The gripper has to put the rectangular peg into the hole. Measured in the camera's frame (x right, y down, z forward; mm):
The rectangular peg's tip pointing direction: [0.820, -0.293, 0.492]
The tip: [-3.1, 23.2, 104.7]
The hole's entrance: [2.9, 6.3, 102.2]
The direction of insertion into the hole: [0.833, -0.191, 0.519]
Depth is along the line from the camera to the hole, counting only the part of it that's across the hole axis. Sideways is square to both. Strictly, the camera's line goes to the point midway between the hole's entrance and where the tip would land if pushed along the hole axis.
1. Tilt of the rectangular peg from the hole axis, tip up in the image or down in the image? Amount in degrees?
up, 6°

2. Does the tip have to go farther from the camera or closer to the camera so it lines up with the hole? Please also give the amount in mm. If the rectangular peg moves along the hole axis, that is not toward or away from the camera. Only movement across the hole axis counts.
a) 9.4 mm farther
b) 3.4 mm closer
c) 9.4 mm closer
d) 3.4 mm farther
c

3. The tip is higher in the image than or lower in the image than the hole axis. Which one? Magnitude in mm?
lower, 13.9 mm

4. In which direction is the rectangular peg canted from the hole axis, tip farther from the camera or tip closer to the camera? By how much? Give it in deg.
closer, 2°
